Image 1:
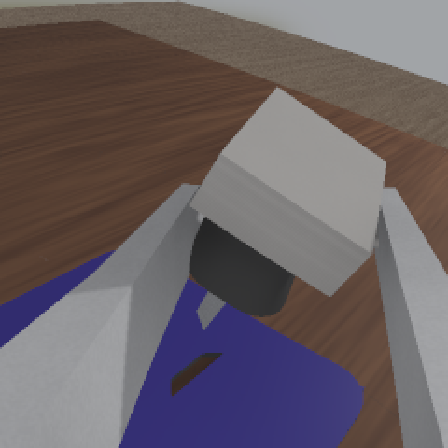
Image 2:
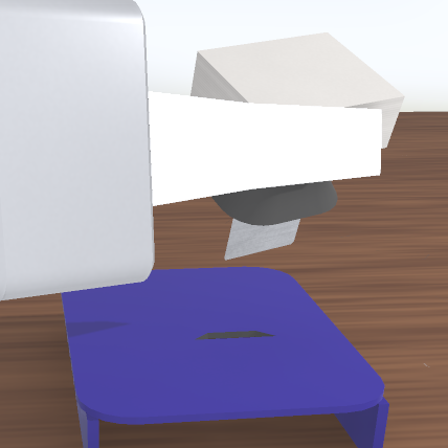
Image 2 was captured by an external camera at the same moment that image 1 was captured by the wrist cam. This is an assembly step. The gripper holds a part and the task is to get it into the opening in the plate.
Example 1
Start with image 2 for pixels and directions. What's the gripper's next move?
Tilt the part's back end 8 deg left and 21 deg away from the camera, pivoting on its tip. Roll it 19 deg clockwise, as seen from its back end. Shift the part 4.8 mm left. Then slide it straight in.
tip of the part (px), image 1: [212, 298]
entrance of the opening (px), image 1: [193, 369]
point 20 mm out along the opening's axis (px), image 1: [197, 326]
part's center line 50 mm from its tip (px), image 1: [302, 179]
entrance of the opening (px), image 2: [233, 334]
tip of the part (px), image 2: [255, 248]
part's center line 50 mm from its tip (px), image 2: [293, 97]
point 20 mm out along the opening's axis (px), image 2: [237, 274]
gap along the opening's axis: 28.6 mm
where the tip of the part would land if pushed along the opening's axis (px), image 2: [249, 335]
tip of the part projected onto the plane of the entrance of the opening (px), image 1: [204, 363]
